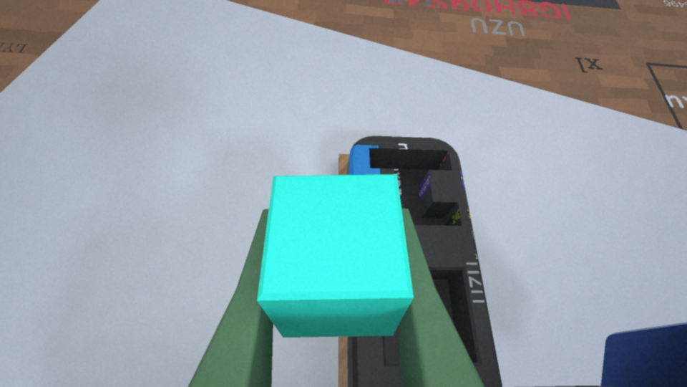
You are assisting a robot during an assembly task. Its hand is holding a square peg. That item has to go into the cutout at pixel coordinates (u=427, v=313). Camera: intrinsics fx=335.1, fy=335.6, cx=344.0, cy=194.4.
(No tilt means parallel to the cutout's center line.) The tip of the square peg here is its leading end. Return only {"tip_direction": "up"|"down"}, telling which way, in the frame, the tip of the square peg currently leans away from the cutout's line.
{"tip_direction": "down"}

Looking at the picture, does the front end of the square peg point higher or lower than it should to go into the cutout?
lower

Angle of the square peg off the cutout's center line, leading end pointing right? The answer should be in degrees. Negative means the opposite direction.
+4

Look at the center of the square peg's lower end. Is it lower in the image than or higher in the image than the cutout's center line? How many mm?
7 mm higher

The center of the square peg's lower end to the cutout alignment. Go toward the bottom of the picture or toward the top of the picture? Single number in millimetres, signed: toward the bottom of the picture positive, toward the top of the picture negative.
+7
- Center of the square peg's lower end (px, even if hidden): [337, 284]
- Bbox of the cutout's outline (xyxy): [381, 268, 478, 363]
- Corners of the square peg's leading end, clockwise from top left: [294, 243], [379, 241], [387, 332], [287, 334]
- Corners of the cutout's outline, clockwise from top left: [381, 268], [463, 269], [478, 362], [386, 363]
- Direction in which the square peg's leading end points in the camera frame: [0.00, 0.57, 0.82]
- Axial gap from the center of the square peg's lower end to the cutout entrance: 17 mm
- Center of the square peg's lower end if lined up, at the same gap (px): [442, 306]
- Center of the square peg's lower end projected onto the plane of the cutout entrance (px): [335, 293]
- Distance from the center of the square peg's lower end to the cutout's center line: 35 mm
